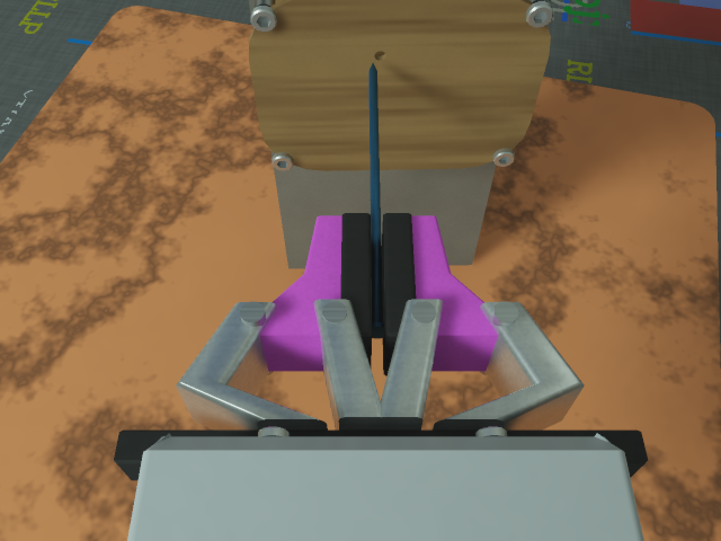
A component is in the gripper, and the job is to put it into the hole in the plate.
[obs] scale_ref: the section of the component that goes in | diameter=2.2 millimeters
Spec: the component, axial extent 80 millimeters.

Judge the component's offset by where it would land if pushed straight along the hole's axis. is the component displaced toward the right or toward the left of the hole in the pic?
toward the left
